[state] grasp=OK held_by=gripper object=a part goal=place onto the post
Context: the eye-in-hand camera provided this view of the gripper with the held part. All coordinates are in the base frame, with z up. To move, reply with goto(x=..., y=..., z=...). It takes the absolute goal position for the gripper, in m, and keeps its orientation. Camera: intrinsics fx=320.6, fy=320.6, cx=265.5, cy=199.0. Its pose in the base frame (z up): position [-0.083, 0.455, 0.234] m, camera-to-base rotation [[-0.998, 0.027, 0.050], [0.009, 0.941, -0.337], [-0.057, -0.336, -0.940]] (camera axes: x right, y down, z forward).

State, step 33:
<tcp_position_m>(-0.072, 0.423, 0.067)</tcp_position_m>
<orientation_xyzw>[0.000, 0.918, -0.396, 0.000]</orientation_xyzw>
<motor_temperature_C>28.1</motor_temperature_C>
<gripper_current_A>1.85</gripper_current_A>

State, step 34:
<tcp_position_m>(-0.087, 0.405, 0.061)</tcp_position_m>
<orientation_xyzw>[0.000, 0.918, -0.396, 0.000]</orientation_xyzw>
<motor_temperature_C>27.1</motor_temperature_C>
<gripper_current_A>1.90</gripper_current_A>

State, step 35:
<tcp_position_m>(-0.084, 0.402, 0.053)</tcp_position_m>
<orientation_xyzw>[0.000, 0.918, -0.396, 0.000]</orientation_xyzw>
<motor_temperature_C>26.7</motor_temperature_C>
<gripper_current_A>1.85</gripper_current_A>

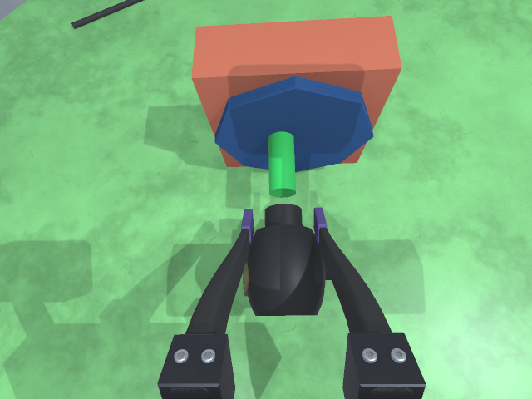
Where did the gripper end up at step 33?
(-0.072, 0.423, 0.067)
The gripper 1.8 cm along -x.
goto(x=-0.102, y=0.402, z=0.053)
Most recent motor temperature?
26.7 C
